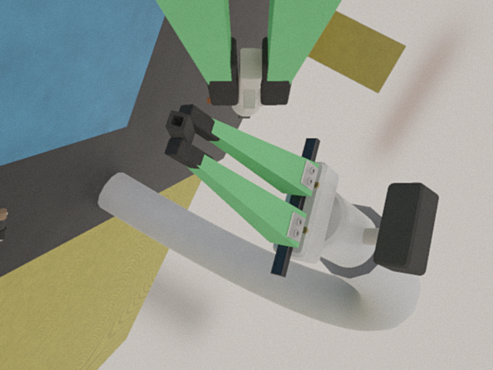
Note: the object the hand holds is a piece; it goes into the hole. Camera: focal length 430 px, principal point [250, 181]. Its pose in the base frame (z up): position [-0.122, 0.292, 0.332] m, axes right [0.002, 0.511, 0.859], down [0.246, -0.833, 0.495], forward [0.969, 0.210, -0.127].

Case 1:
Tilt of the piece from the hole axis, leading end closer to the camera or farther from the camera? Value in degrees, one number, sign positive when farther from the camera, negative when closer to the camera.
6.7

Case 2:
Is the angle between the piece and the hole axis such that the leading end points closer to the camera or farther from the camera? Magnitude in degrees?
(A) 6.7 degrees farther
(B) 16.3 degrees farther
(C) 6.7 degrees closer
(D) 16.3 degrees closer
A

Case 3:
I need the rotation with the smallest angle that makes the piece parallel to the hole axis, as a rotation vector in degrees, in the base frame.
[0, -6, -3]

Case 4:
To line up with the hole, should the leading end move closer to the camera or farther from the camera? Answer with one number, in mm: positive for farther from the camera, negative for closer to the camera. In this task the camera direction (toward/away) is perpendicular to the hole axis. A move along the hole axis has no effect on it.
17

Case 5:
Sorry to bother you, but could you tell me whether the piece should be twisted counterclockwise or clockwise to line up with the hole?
Clockwise

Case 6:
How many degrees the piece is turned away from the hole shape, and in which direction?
16.0° counterclockwise

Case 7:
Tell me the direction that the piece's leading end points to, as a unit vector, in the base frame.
[0.99, 0.06, -0.10]

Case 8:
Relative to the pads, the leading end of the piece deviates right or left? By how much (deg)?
3.1 degrees left

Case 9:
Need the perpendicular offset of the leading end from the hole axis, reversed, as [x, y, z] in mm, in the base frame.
[0.1, -9.2, -32.9]

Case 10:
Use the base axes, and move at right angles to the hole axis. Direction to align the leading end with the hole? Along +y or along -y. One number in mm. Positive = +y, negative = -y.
-9

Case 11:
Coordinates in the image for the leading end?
[244, 113]

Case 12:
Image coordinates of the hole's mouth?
[177, 120]

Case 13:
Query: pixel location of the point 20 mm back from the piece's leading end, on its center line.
[246, 96]

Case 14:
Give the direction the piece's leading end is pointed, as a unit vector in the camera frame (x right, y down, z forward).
[-0.06, 0.14, 0.99]

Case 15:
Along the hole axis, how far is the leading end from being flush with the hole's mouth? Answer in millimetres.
30 mm

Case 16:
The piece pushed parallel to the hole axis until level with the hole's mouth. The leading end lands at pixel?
[245, 138]

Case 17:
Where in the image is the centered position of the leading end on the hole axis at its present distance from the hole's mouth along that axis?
[165, 93]
